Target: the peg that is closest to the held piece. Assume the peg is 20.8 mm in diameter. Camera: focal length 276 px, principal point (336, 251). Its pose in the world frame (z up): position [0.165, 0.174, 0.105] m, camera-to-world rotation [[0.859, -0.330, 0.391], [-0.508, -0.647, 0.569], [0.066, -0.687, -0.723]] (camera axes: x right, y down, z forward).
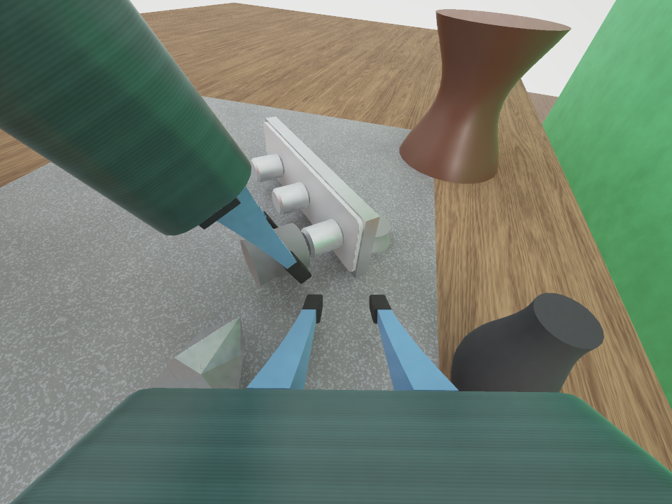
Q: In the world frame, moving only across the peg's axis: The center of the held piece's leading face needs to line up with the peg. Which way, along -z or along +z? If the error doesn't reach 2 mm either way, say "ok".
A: ok
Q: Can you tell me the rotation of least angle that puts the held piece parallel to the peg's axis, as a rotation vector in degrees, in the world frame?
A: [0, 0, -1]
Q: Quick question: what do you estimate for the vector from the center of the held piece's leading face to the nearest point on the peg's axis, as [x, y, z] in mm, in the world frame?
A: [0.0, -0.2, -0.2]
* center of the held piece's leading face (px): (299, 245)
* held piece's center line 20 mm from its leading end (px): (270, 256)
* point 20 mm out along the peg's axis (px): (276, 253)
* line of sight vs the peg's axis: 72°
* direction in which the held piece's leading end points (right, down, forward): [0.85, -0.35, 0.40]
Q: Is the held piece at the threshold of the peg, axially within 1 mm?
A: no
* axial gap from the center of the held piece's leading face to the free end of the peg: 0.40 cm
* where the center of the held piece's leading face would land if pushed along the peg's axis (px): (304, 243)
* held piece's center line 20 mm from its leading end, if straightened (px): (270, 255)
